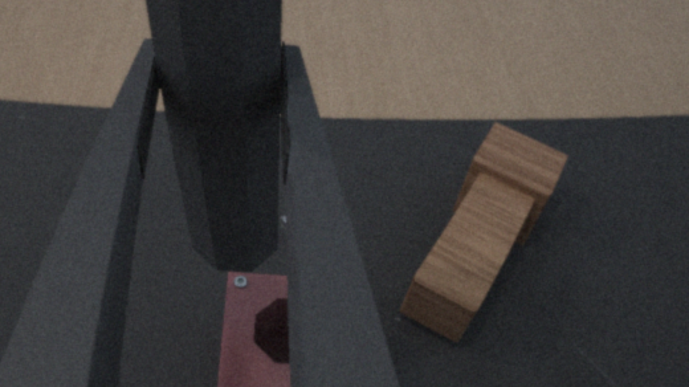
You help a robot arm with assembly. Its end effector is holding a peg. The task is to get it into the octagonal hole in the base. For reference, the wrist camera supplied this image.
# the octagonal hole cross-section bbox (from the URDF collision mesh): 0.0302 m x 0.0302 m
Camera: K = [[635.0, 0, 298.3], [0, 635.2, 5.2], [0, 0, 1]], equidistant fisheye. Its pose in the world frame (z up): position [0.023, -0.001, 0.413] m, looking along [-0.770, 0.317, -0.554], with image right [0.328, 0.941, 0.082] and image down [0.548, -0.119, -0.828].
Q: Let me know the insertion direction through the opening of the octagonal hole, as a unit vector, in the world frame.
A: [0.00, 0.00, -1.00]

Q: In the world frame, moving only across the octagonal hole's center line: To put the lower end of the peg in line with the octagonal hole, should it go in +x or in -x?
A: +x

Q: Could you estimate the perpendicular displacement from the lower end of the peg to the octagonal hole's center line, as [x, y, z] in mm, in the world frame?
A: [16.7, 19.0, 0.0]

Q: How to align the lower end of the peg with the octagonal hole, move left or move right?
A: Right

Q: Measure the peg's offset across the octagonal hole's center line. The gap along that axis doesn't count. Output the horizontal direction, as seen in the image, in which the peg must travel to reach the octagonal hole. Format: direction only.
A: right

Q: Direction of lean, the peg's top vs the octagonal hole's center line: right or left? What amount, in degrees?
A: Left, 2°

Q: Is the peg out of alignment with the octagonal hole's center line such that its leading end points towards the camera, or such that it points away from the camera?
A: Away

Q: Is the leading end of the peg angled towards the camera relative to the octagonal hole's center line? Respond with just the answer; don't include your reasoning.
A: No

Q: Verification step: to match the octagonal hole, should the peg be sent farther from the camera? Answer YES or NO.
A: NO

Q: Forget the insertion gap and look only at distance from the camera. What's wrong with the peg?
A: Too far from the camera.

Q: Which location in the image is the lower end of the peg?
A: [235, 234]

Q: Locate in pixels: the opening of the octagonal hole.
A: [292, 330]

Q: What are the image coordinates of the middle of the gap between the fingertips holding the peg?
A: [221, 55]

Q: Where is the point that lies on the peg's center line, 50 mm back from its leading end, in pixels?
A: [227, 149]

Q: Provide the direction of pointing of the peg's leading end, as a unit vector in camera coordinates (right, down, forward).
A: [-0.03, 0.75, 0.66]

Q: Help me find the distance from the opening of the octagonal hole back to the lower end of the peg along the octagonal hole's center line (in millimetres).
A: 52.5 mm

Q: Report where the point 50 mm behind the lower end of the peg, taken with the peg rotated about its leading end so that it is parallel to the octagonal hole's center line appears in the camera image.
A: [238, 133]

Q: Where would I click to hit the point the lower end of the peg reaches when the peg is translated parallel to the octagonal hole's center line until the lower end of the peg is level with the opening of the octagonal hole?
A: [234, 307]
